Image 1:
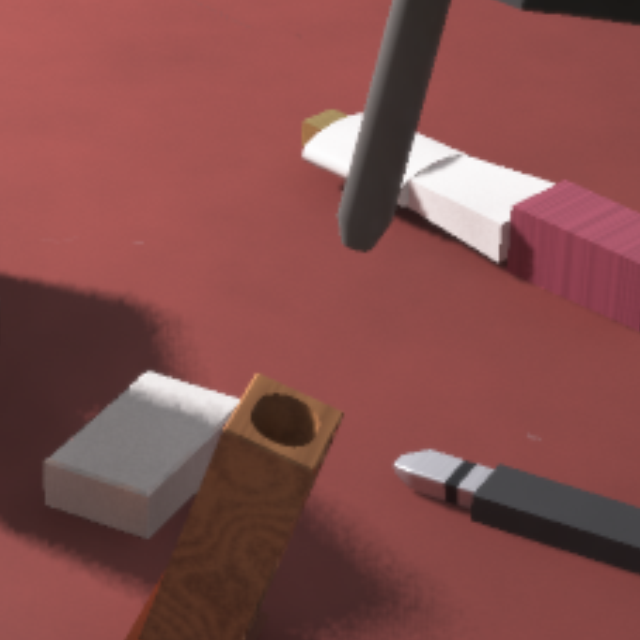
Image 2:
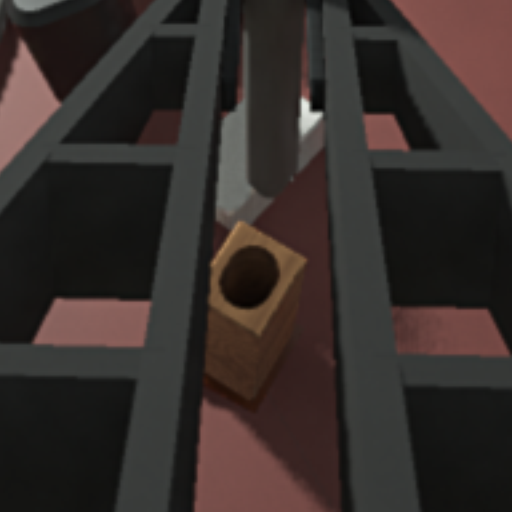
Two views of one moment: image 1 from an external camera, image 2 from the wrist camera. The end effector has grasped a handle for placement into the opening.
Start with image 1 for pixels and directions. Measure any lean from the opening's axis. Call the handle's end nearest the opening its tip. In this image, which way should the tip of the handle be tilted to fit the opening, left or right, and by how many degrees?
Left, 7 degrees

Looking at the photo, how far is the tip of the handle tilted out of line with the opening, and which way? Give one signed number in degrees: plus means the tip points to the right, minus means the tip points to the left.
7°

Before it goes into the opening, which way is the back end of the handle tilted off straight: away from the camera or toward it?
The back end is tilted 10° away from the camera.

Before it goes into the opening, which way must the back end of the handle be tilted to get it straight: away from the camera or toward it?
The back end must be tilted 10° toward the camera.

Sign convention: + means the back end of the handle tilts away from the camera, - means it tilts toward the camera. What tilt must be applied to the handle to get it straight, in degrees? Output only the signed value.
-10

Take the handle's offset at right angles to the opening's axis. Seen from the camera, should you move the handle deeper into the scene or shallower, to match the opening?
Shallower

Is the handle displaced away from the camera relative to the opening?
Yes

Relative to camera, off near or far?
Far
